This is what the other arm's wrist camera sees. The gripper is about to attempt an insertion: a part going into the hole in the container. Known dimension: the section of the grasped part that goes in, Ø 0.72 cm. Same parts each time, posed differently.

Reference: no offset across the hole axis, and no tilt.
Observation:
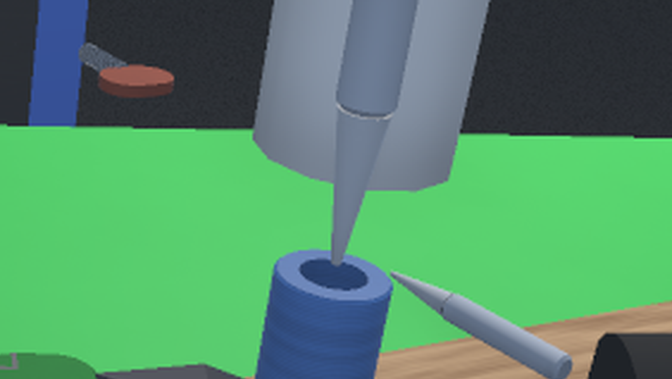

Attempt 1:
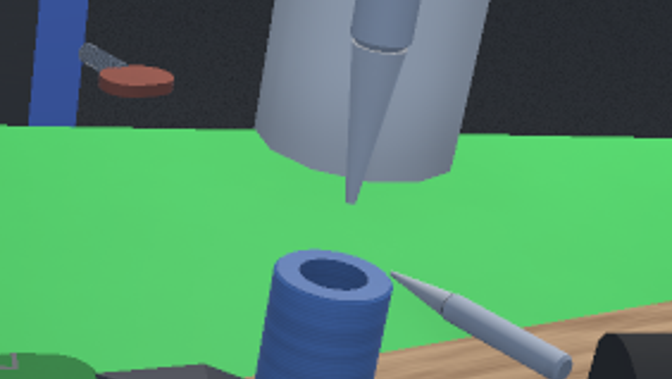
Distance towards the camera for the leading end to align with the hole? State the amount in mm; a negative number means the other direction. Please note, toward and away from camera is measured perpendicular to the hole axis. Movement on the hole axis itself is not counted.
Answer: +1.7
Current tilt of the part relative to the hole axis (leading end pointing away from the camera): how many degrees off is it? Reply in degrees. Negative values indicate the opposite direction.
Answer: +1
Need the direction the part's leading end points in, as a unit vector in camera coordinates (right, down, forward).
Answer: [-0.14, 0.90, 0.40]

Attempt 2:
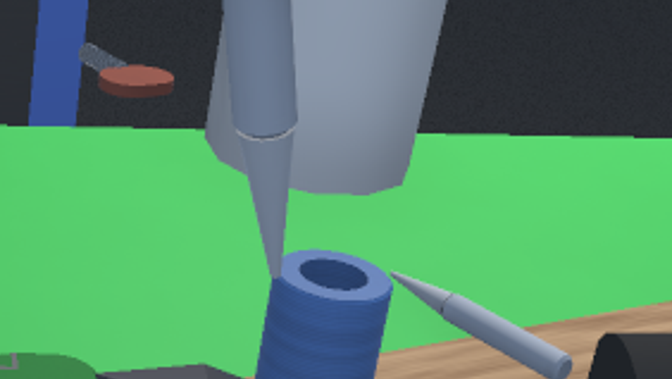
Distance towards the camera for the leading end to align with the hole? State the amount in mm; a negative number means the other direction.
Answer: -5.9
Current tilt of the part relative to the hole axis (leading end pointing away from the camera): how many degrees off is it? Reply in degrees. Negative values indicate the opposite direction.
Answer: +10
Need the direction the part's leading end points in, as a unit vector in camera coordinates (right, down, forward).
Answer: [0.07, 0.85, 0.53]

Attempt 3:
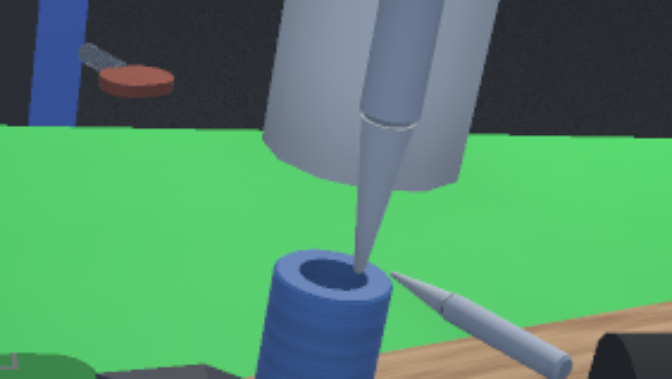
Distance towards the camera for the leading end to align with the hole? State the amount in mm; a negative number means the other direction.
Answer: +1.5
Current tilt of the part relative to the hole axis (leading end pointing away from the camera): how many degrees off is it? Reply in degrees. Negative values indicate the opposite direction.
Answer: 0
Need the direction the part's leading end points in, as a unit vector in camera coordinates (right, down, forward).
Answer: [-0.15, 0.91, 0.39]

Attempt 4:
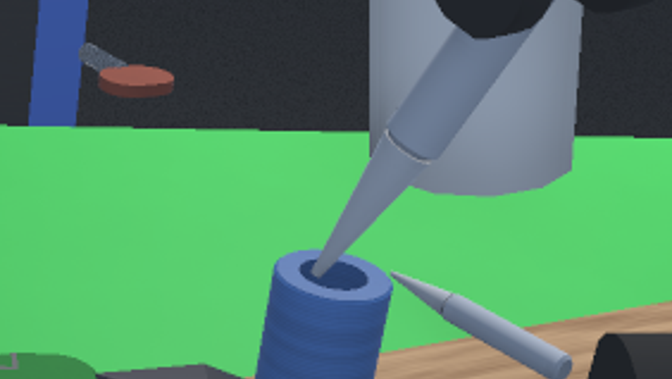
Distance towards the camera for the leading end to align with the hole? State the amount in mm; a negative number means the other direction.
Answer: -2.0
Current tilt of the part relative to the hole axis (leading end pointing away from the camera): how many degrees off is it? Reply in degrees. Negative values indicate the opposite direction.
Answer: +1
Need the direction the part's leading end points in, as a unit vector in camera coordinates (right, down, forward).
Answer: [-0.52, 0.76, 0.39]

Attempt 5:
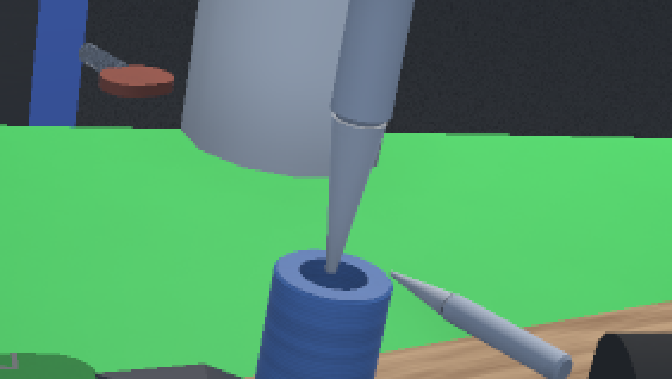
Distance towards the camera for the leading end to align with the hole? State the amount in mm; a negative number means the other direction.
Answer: +0.6
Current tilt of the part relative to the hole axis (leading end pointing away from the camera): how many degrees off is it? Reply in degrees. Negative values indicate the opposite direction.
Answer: 0
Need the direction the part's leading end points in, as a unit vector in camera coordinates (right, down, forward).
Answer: [-0.15, 0.91, 0.39]

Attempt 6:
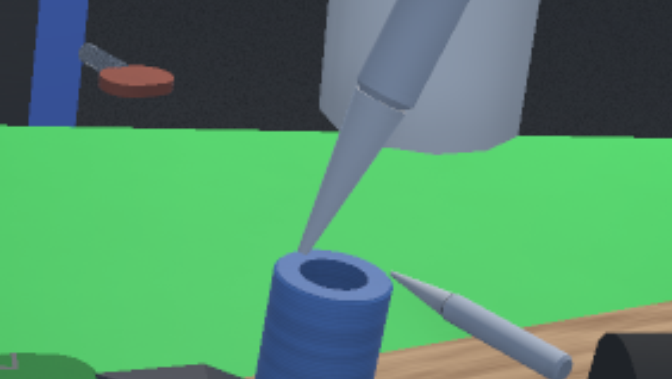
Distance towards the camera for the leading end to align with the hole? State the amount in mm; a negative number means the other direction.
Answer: -8.3
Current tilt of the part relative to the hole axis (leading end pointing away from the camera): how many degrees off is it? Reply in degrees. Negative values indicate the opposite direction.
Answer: -12
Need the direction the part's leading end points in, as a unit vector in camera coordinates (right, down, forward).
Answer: [-0.44, 0.87, 0.20]

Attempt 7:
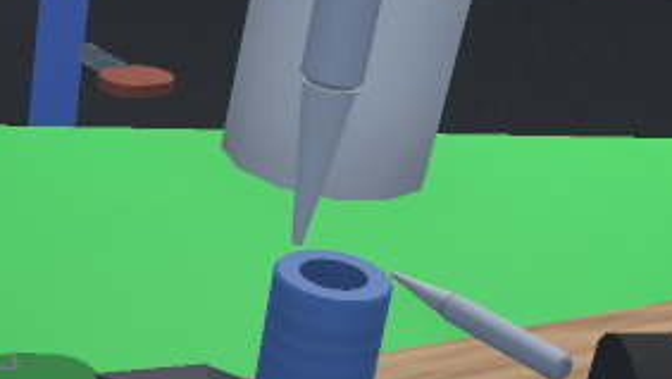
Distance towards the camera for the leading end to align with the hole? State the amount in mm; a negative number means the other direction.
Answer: -5.8
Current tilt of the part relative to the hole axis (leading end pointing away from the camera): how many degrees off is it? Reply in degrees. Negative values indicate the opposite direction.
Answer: -1
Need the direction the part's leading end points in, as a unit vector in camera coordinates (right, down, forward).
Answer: [-0.18, 0.91, 0.37]
